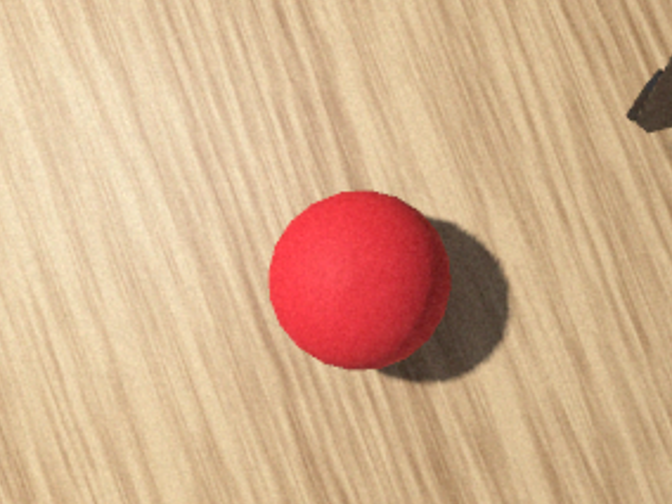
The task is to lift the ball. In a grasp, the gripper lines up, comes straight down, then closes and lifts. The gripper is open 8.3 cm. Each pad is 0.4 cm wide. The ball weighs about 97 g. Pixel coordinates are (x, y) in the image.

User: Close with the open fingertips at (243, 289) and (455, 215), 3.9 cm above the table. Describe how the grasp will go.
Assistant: It's held firmly, and lifts cleanly.
